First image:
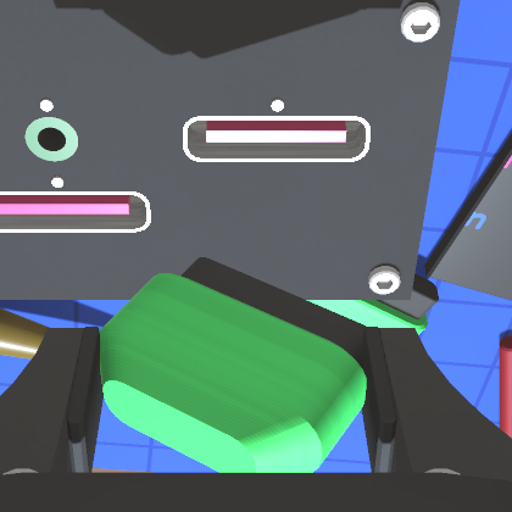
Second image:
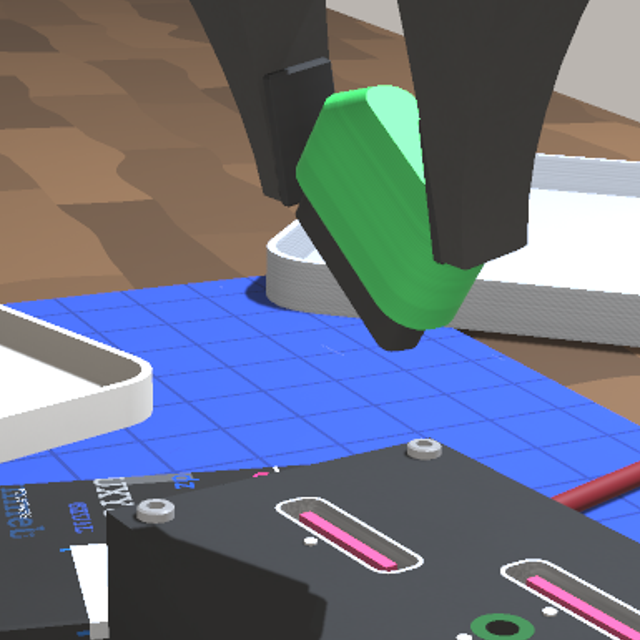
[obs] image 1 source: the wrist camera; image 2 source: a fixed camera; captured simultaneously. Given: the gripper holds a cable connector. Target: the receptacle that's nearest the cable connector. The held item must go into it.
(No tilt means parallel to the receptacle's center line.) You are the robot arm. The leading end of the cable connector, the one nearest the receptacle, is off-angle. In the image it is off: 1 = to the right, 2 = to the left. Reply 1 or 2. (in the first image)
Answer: 1
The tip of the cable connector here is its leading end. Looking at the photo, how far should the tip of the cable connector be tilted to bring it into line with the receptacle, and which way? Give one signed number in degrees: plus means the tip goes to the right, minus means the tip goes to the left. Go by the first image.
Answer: -32°
